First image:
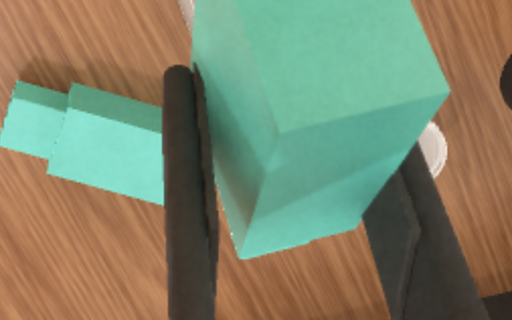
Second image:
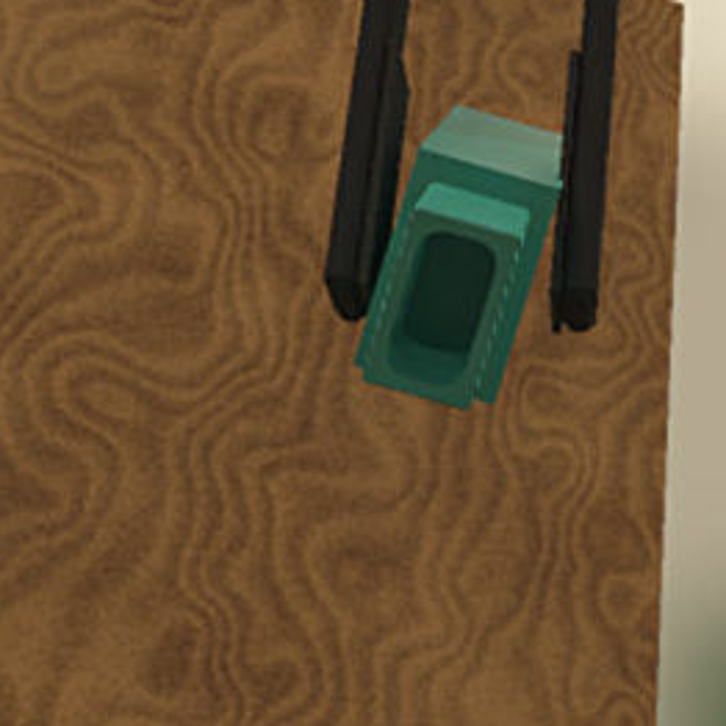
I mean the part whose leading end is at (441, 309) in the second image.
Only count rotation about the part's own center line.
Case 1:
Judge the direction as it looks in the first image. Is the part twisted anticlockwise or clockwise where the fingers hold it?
Anticlockwise

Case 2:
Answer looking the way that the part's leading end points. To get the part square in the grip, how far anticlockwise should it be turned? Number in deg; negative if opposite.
-14

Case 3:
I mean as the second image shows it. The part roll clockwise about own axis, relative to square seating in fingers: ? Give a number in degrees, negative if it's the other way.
+14

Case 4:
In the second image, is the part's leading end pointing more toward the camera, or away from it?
Toward
